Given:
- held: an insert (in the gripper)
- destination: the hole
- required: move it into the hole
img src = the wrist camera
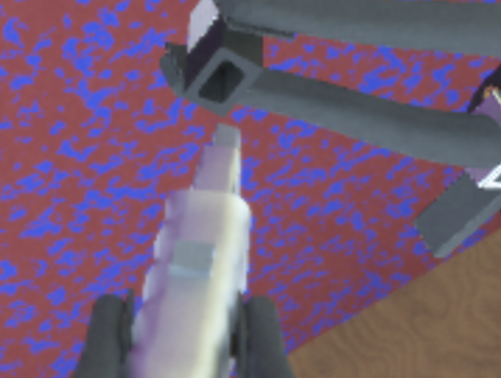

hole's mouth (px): (222, 83)
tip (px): (227, 143)
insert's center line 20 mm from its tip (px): (209, 231)
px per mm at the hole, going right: 6.3
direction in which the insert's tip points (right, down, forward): [0.15, -0.57, 0.81]
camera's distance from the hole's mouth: 17.7 cm
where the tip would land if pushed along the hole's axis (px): (229, 93)
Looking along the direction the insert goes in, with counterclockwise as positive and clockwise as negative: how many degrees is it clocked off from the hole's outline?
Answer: 30°
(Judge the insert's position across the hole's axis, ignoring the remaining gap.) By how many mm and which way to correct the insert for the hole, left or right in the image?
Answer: 1.3 mm left
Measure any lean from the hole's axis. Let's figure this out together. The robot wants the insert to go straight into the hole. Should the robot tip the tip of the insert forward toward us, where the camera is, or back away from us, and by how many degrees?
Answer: Forward toward us, 3 degrees.
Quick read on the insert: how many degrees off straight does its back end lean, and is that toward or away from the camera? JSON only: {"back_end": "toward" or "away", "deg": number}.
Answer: {"back_end": "toward", "deg": 3}
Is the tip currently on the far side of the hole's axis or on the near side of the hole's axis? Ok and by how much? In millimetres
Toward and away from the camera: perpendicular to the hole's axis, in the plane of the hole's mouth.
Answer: 1.9 mm to the far side
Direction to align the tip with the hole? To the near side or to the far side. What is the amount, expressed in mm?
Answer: 1.9 mm to the near side
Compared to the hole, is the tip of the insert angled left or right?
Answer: Right.
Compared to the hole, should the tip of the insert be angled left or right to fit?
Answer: Left.
